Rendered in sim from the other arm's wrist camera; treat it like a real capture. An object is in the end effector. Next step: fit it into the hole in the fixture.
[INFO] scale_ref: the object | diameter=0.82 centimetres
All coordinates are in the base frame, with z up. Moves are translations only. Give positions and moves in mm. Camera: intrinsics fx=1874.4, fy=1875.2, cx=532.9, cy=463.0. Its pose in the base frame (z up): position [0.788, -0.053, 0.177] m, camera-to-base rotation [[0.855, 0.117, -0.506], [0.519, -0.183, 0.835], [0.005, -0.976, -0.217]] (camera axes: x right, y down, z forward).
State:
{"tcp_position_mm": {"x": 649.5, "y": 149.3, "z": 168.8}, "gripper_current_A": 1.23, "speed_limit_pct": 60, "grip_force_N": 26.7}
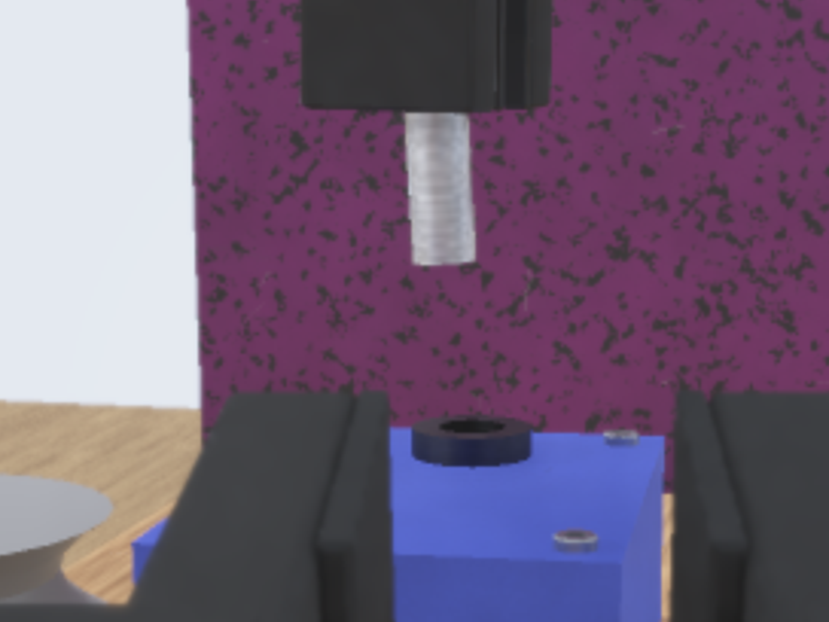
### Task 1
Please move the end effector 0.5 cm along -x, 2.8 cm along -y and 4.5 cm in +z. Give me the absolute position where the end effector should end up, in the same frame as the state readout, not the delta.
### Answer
{"x": 644.5, "y": 121.3, "z": 213.8}
